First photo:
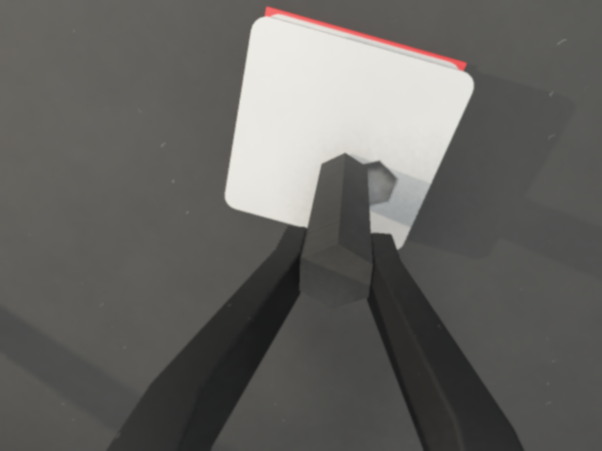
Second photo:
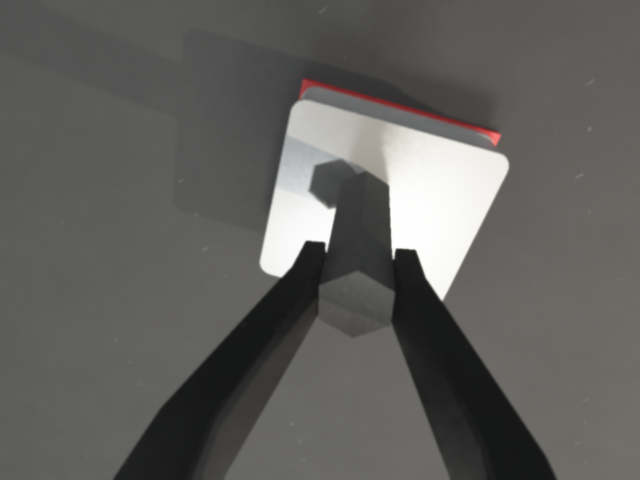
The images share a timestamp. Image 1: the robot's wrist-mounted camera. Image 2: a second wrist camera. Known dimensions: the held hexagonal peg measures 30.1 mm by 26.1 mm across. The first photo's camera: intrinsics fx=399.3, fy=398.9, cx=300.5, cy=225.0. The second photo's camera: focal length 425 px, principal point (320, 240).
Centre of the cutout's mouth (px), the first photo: (371, 185)
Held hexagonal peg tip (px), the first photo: (343, 177)
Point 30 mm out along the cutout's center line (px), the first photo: (372, 208)
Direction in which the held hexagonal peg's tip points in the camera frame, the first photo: [0.12, -0.49, 0.86]
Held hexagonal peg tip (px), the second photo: (364, 196)
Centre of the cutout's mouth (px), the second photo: (335, 184)
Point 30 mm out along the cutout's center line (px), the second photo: (329, 208)
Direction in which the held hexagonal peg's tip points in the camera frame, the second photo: [0.12, -0.49, 0.86]
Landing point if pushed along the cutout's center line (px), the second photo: (364, 194)
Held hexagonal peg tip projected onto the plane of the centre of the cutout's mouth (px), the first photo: (343, 175)
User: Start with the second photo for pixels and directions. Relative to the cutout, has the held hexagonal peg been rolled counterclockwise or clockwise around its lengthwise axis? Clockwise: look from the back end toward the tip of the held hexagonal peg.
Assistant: Counterclockwise
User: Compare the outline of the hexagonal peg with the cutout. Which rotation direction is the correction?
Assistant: Clockwise
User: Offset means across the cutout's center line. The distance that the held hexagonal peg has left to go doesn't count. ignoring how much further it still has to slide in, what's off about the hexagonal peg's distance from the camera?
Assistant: it's too far
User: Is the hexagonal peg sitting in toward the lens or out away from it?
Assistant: out
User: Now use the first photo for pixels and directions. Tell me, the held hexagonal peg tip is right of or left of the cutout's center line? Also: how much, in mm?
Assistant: 16 mm left
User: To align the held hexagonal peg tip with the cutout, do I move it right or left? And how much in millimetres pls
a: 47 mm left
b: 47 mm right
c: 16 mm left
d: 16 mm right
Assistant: d
